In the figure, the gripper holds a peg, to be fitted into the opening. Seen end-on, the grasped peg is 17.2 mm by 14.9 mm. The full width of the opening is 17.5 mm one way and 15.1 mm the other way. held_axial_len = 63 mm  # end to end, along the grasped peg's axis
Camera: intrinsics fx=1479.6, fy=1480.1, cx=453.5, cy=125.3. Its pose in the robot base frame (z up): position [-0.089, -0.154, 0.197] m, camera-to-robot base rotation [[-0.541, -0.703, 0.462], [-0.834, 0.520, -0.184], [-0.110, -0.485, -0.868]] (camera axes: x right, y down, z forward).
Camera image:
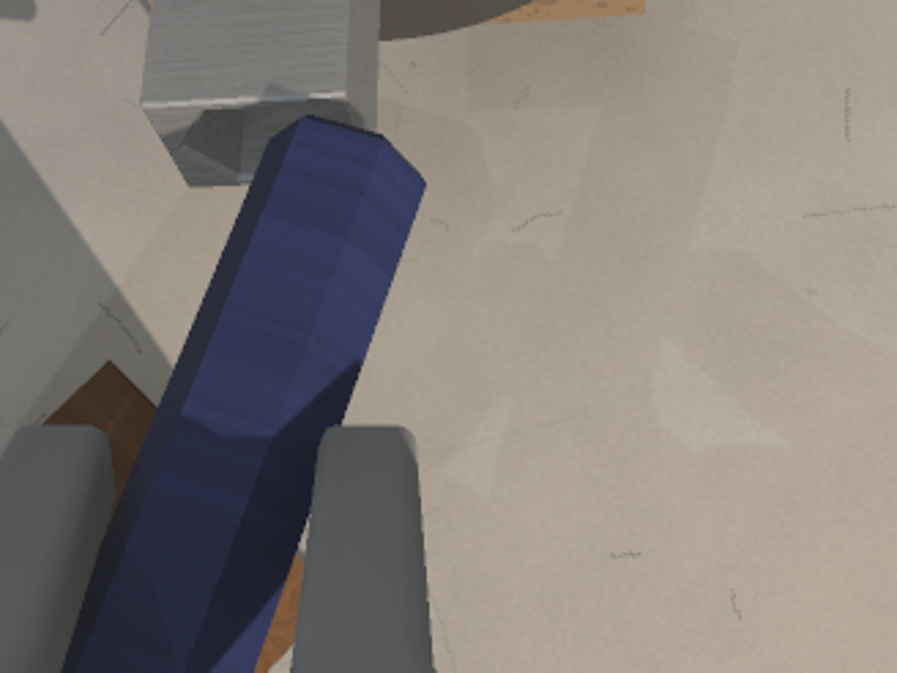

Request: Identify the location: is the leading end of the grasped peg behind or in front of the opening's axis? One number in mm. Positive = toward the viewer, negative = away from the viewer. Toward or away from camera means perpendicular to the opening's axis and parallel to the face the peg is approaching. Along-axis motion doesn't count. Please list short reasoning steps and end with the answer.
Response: Tip at (350, 153), opening at (262, 145)
Gap along the axis ≈ 4.3 mm
Pushed straight in, it lands at (351, 117)
Its miss has a component of 32.6 px toward the viewer
Scale that way ≈ 4.54 px/mm
Offset = 32.6 / 4.54 = 7.2 mm
So: 7.2

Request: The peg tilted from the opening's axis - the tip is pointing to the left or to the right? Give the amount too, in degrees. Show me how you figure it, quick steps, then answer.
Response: Tip at (350, 153)
50 mm back along its center line: (163, 638)
If it were straight, that would be at (331, 663)
The difference has a component of 170.3 px to the left
At about 11.54 px/mm, that's 170.3 / 11.54 = 14.8 mm
Its rear end leans asin(14.8 / 50) = 17° that way, so its tip points to the right
So: 17 degrees right

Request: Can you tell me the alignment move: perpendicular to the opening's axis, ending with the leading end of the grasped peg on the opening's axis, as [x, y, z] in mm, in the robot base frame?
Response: [5.8, 8.9, -5.0]

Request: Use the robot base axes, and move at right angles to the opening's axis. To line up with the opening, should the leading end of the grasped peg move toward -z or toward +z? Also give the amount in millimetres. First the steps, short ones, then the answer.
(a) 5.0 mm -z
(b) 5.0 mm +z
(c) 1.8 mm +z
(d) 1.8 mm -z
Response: Move to the right ≈ -9.3 mm, along [-0.53, -0.82, -0.22]
Move away from the viewer ≈ 7.2 mm, along [0.12, 0.19, -0.98]
z: -9.3 × -0.22 + 7.2 × -0.98 = -5.0 mm
So: a

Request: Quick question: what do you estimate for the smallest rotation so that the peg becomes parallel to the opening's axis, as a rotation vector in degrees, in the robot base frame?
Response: [0, 0, 18]

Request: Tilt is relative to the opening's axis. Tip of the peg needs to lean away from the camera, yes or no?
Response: Yes

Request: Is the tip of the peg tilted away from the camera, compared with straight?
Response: No

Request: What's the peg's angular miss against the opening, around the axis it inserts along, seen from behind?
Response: 6 degrees clockwise

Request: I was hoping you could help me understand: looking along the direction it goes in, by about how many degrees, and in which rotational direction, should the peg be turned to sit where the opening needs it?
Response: 6° counterclockwise

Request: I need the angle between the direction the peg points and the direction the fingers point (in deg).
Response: 40
